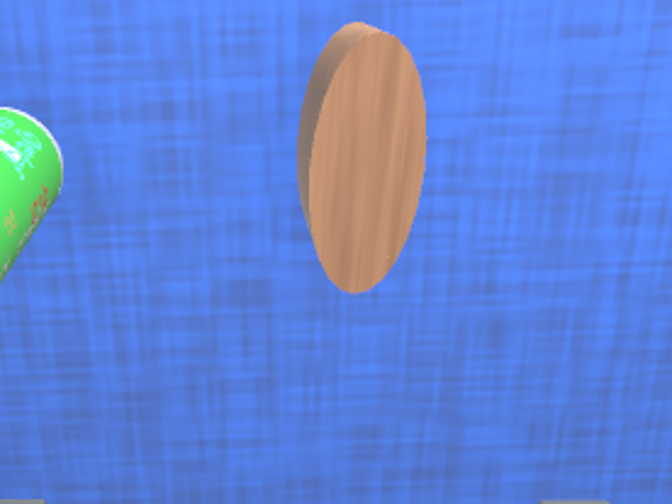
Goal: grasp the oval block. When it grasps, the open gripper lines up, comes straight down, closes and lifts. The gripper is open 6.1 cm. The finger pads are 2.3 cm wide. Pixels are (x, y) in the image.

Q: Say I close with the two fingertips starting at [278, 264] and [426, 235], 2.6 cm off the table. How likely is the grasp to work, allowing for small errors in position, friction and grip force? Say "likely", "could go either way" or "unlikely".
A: could go either way
